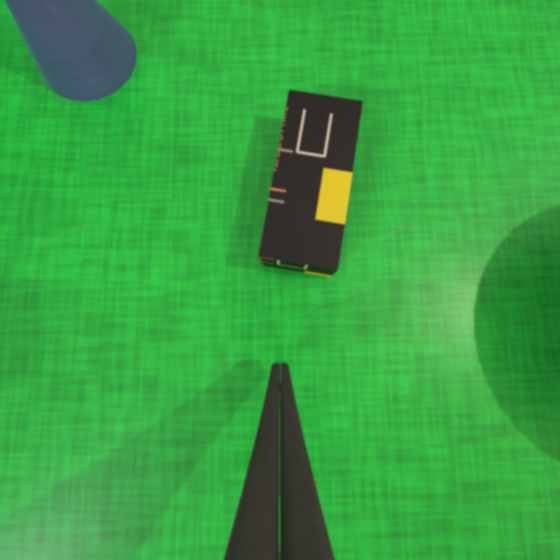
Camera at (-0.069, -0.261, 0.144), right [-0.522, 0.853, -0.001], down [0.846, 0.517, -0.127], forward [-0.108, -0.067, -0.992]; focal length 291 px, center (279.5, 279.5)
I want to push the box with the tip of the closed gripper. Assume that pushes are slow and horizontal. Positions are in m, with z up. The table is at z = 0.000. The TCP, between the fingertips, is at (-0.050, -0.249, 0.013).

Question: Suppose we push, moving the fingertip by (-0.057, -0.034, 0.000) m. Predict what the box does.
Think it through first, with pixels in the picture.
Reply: The push goes from (280, 369) to (282, 222).
In the picture, it goes mostly up.
The center of mass is at (310, 186).
The push's line passes left of the center of mass.
Pushing up, left of the center of mass, turns it clockwise.
Answer: It slides, and turns clockwise by about 10° (seen from above).

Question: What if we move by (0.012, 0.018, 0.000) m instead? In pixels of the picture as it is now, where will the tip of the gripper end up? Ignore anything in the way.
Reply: (301, 417)
